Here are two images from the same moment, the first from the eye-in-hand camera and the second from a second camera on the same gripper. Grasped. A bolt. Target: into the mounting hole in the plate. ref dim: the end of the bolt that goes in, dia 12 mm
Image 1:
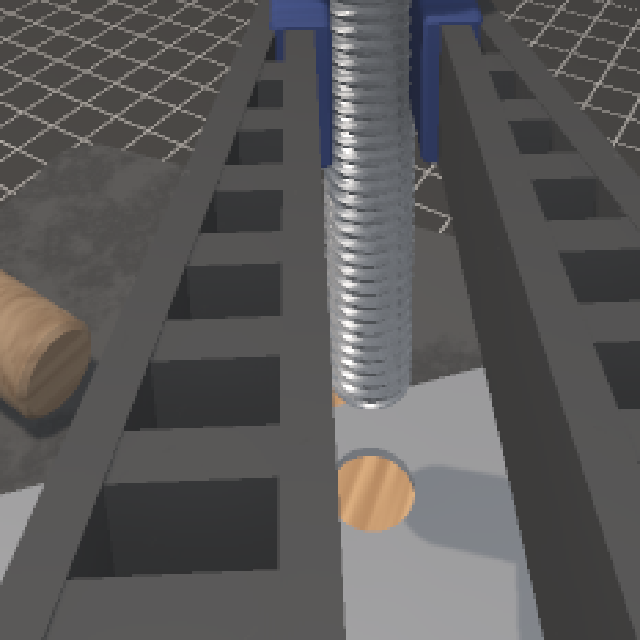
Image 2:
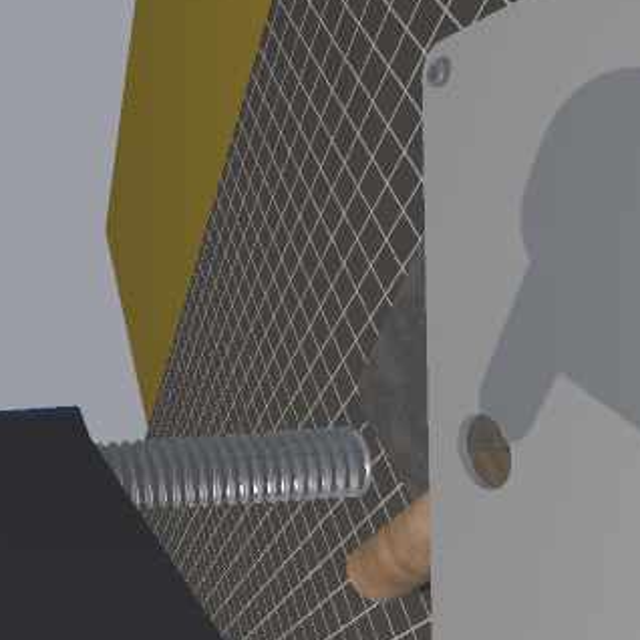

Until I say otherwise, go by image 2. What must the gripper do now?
It's lined up and straight, so slide it straight in.
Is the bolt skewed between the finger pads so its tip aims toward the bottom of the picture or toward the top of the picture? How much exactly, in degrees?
0 deg
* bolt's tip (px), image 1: (369, 375)
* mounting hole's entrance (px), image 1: (371, 487)
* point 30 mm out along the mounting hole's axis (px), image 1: (369, 328)
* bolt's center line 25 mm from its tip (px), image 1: (369, 230)
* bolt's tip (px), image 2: (355, 460)
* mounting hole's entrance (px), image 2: (482, 451)
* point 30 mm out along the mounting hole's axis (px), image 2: (305, 463)
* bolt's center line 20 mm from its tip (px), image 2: (236, 468)
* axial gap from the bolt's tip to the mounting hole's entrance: 22 mm
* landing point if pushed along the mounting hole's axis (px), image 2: (483, 452)
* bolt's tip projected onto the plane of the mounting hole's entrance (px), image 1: (370, 489)
